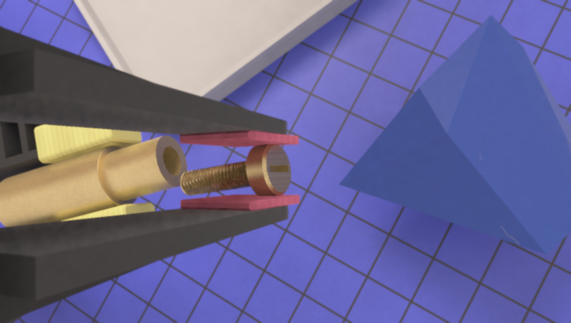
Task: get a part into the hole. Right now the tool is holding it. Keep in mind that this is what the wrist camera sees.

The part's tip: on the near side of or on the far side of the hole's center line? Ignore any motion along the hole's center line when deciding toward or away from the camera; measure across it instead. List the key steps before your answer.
Tip at (188, 183), hole at (172, 160)
Gap along the axis ≈ 3.2 mm
Pushed straight in, it lands at (176, 186)
Its miss has a component of 2.7 px to the near side
Scale that way ≈ 2.26 px/mm
Offset = 2.7 / 2.26 = 1.2 mm
=> near side

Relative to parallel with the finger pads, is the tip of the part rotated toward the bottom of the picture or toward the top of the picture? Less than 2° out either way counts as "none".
down

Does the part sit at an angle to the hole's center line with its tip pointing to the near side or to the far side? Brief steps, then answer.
If it were straight, the part would be seen about 59° from end-on
It's seen about 49° from end-on
Its tail end leans 59 - 49 = 10° to the near side, so its tip points to the far side
=> far side

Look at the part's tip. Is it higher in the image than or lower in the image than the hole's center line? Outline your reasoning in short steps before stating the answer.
Tip at (188, 183), hole at (172, 160)
Gap along the axis ≈ 3.2 mm
Pushed straight in, it lands at (176, 186)
Its miss has a component of 25.8 px toward the bottom of the picture
Scale that way ≈ 4.15 px/mm
Offset = 25.8 / 4.15 = 6.2 mm
=> lower
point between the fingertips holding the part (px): (267, 170)
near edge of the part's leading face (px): (179, 185)
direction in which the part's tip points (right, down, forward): [-0.86, 0.15, 0.49]
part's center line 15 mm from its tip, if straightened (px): (243, 168)
